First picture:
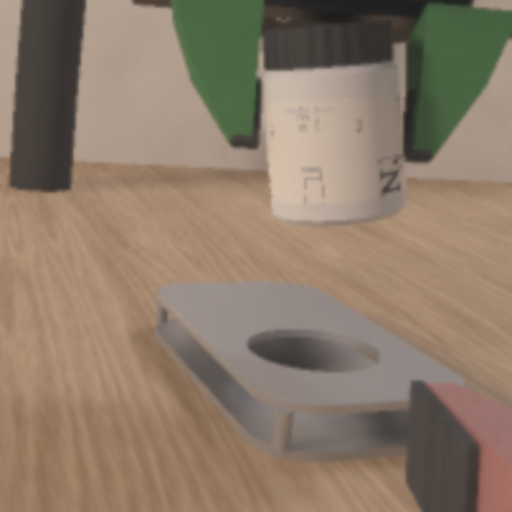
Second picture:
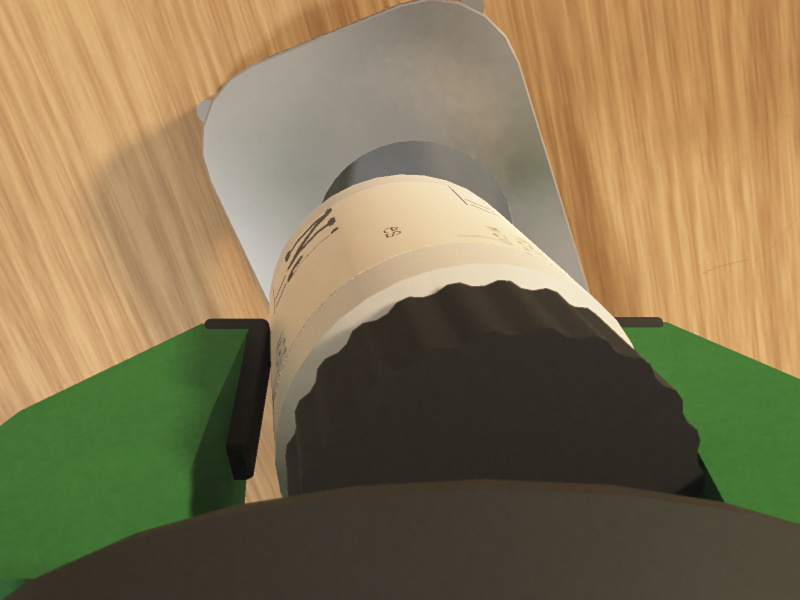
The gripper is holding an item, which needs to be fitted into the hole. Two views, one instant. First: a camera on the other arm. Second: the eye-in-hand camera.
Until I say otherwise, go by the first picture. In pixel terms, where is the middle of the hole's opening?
[313, 349]
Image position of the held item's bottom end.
[339, 213]
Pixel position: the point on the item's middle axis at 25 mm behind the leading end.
[333, 134]
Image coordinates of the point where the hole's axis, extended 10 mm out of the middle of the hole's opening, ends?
[316, 319]
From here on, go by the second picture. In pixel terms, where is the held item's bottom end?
[399, 299]
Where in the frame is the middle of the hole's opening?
[414, 240]
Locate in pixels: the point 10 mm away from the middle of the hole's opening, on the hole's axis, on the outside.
[415, 255]
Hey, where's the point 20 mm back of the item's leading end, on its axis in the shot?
[423, 351]
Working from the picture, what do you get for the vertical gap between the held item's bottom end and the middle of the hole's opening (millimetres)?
45.8
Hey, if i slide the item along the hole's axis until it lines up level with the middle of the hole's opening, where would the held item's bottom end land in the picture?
[399, 220]
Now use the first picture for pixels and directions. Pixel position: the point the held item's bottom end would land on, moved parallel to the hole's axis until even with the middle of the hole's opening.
[325, 354]
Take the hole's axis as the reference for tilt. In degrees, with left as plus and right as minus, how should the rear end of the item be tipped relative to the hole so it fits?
-10°
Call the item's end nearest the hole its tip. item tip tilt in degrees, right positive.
10
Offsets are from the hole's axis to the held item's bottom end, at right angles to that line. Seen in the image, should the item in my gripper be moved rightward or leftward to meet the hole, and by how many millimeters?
Leftward, 3.9 mm
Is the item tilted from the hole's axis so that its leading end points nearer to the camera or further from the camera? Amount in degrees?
2 deg further
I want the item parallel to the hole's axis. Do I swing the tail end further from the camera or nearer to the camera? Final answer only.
Further
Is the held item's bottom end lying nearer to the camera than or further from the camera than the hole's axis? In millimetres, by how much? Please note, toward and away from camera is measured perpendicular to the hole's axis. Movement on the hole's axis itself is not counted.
4.1 mm nearer
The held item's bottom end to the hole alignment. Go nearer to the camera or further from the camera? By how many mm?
4.1 mm further
